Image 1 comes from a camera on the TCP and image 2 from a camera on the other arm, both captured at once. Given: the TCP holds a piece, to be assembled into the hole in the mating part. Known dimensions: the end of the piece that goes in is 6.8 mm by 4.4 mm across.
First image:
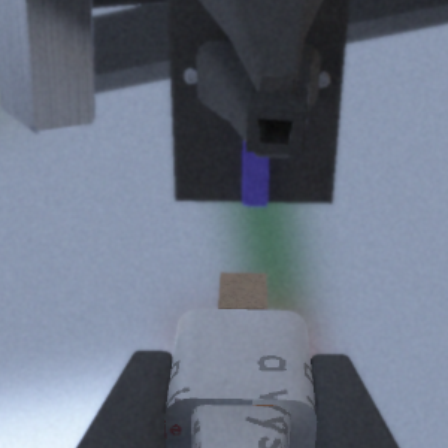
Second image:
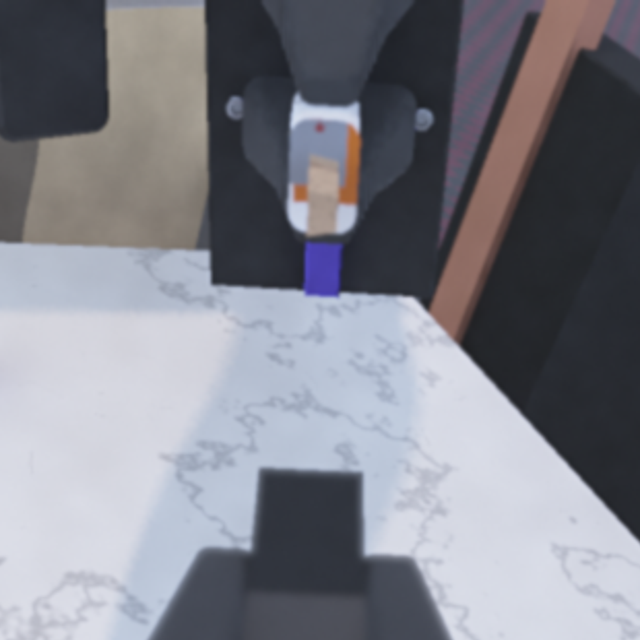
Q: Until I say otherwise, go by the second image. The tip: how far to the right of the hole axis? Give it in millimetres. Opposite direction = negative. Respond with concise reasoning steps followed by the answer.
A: Tip at (322, 214), hole at (309, 519)
Gap along the axis ≈ 69.6 mm
Pushed straight in, it lands at (311, 517)
Its miss has a component of 1.9 px right
Scale that way ≈ 10.25 px/mm
Offset = 1.9 / 10.25 = 0.2 mm
Answer: +0.2
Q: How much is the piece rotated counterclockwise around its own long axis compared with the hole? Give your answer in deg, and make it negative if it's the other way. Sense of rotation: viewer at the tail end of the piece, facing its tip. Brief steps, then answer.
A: Across its tip, its midline runs from (307, 213) to (337, 215)
Matched to the hole, that would run from (307, 213) to (337, 215)
So it's rolled about 0°
Answer: 0
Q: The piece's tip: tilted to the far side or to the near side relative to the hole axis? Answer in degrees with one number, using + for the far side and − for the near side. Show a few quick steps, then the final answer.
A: Tip at (322, 214)
30 mm back along its center line: (324, 151)
If it were straight, that would be at (325, 135)
The difference has a component of 16.5 px to the far side
At about 6.25 px/mm, that's 16.5 / 6.25 = 2.6 mm
Its tail end leans asin(2.6 / 30) = 5° that way, so its tip points to the near side
Answer: -5
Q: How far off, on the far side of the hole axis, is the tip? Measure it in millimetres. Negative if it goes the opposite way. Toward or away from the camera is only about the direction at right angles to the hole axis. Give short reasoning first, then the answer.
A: The second image: tip at (322, 214), hole at (309, 519)
The first image: tip at (243, 285), hole at (275, 132)
Let g be the gap along the axis, d the offset away from the second image's camera, and s the offset to the right in the second image
s ≈ 0.2 mm
In the second image it looks 43.3 mm out along the axis: 0.62 g - 0.79 d = 43.3
In the first image it looks -0.2 mm across the axis (right is positive): 0.99 d + 0.16 s = -0.2
Solving: g = 69.5 mm, d = -0.2 mm
Answer: -0.2
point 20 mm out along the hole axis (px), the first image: (268, 165)
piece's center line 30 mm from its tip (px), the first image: (241, 404)
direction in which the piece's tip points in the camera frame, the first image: [-0.03, -0.60, 0.80]
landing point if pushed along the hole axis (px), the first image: (274, 132)
